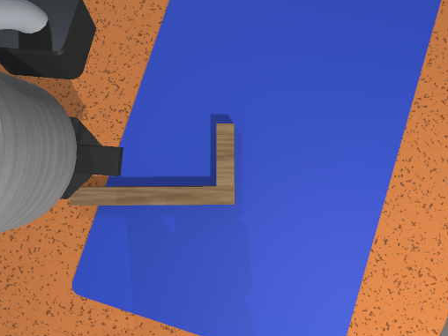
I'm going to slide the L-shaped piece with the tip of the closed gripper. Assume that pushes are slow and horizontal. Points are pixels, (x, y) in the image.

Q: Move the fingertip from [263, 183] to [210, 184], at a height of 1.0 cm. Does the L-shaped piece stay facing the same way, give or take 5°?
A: Yes.
